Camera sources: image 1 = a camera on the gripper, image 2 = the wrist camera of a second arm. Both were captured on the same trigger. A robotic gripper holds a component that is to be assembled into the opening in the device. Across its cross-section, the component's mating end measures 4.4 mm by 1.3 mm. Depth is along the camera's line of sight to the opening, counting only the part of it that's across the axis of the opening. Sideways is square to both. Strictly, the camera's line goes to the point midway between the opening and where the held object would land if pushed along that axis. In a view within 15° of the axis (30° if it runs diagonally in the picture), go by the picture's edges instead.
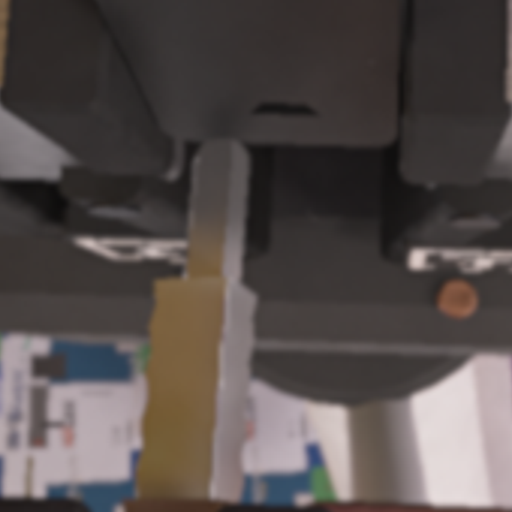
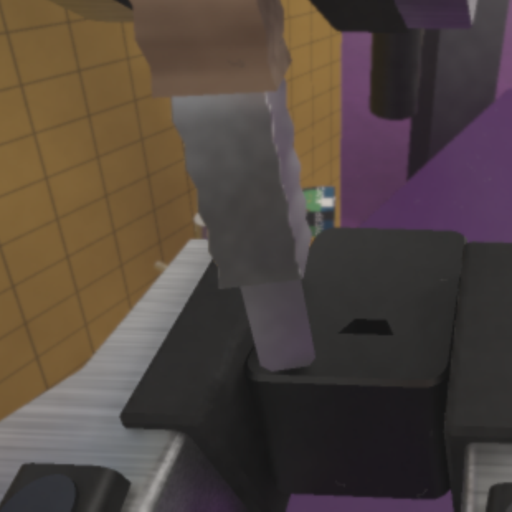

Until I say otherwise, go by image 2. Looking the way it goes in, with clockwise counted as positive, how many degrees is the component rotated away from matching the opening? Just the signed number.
-13
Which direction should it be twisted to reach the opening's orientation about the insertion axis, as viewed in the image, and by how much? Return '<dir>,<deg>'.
clockwise,13
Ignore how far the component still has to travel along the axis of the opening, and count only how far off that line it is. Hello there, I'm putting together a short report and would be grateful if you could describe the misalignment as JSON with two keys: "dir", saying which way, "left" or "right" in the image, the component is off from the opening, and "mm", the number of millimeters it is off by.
{"dir": "left", "mm": 6.8}
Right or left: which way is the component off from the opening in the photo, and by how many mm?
Left, 6.8 mm
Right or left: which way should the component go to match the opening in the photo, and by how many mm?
Right, 6.8 mm
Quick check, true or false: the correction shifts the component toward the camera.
False
